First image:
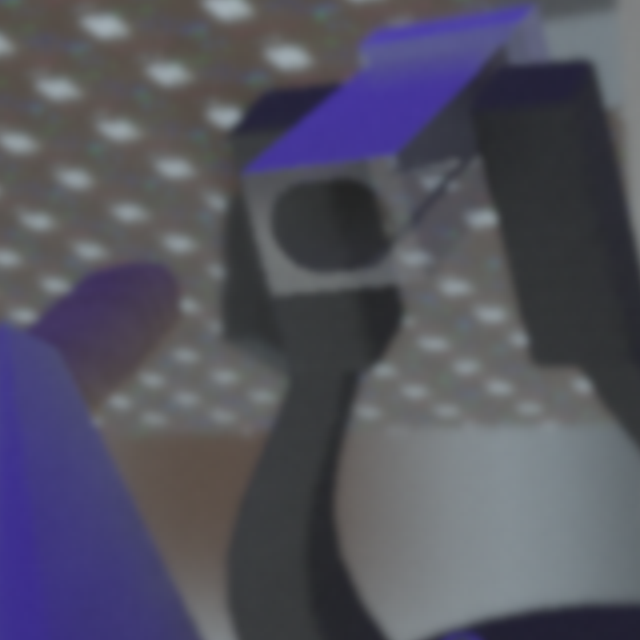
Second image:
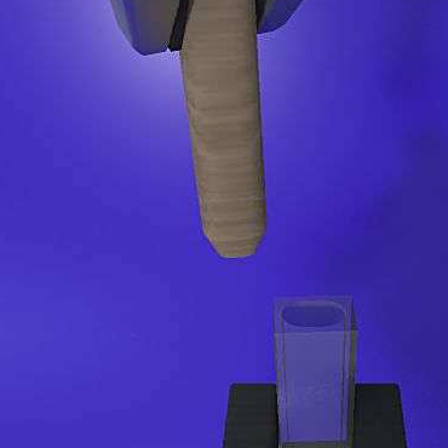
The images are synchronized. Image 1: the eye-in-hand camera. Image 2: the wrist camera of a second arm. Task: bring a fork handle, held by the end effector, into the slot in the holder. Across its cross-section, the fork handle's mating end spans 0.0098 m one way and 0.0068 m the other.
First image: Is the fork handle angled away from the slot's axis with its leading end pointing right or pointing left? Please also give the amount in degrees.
Left, 1°
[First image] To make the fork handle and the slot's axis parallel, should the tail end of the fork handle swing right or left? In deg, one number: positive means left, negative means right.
1
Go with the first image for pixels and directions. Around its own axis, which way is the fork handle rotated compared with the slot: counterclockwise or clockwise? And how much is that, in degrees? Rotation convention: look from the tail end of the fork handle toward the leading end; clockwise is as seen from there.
Counterclockwise, 8°
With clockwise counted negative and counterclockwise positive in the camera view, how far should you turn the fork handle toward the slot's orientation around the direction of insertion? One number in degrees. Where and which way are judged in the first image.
-8°
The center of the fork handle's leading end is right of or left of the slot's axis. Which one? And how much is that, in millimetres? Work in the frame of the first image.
Left, 11 mm
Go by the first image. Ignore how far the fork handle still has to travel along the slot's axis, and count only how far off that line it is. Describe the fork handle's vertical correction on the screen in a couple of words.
Move it up
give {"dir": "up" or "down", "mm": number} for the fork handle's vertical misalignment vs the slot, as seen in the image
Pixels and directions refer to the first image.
{"dir": "down", "mm": 3}
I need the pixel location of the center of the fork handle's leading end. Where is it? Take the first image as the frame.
(146, 287)
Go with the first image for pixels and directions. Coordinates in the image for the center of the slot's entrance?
(331, 226)
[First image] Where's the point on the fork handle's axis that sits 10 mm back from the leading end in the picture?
(96, 336)
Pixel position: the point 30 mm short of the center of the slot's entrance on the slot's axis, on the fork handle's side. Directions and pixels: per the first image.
(194, 367)
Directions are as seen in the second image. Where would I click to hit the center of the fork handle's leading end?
(237, 250)
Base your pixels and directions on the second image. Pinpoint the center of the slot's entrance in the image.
(314, 313)
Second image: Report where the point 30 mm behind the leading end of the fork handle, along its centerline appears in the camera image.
(217, 32)
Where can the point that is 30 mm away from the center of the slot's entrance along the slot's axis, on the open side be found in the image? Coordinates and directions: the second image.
(312, 129)
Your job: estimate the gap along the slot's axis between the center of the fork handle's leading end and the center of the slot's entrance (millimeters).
12 mm
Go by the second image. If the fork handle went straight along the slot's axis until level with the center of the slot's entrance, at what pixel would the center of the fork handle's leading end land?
(243, 314)
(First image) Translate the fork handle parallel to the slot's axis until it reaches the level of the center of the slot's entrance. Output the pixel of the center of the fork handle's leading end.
(202, 238)
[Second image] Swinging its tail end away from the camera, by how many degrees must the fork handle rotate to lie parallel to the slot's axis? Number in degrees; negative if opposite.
1
